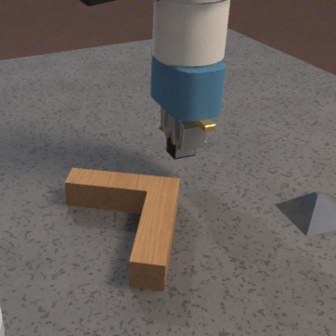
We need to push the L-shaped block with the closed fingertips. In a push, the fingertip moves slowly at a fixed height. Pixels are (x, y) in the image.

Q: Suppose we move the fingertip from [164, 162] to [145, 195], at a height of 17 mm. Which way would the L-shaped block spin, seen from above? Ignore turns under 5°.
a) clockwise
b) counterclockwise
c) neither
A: c
